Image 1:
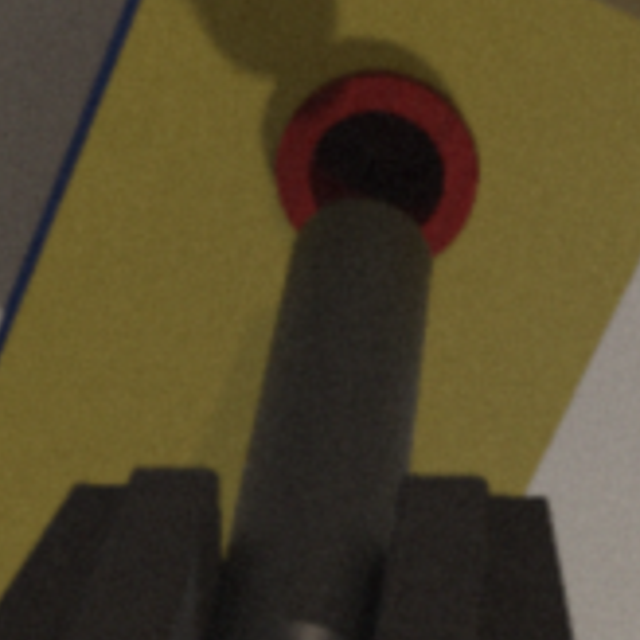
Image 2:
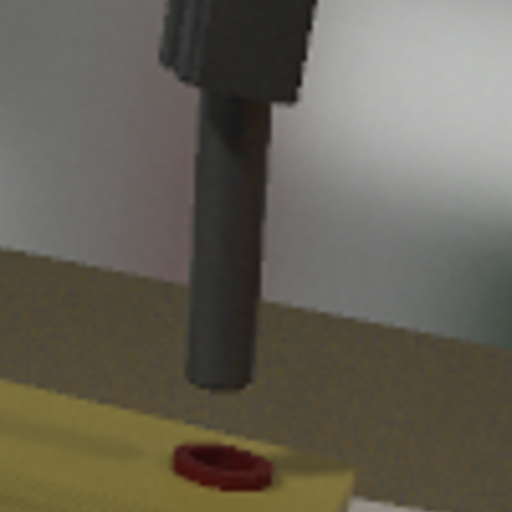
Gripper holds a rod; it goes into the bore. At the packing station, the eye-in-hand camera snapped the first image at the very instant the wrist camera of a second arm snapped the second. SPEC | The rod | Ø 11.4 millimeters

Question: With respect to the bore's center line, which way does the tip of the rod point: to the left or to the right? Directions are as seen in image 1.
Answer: Left

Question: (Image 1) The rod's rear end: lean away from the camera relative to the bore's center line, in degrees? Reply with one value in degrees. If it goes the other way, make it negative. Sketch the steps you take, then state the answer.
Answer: If it were straight, the rod would be seen about 19° from end-on
It's seen about 25° from end-on
Its rear end leans 25 - 19 = 6° further from the camera, so its tip points nearer to the camera
So: 6

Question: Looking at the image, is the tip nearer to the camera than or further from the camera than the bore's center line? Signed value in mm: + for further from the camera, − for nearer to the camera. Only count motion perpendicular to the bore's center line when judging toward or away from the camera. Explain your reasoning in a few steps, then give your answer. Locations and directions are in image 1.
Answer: Image 1: tip at [362, 259], bore at [376, 176]
Image 2: tip at [219, 383], bore at [224, 459]
Let g be the gap along the axis, d the offset away from image 1's camera, and s the offset to the right in image 1
s ≈ 0.4 mm
In image 1 it looks 6.7 mm out along the axis: 0.29 g + 0.96 d = 6.7
In image 2 it looks 12.2 mm out along the axis: 0.95 g - 0.01 d - 0.3 s = 12.2
Solving: g = 13.0 mm, d = 3.1 mm
So: 3.1
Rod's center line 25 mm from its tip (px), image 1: [337, 407]
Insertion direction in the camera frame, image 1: [0.02, -0.40, 0.92]
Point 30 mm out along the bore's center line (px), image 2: [256, 284]
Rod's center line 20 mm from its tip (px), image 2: [226, 262]
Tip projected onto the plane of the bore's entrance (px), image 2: [205, 456]
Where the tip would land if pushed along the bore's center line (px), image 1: [373, 211]

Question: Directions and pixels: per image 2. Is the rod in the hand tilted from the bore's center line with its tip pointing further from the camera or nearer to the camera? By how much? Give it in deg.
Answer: 2 degrees further

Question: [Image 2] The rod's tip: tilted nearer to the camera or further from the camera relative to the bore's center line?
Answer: Further
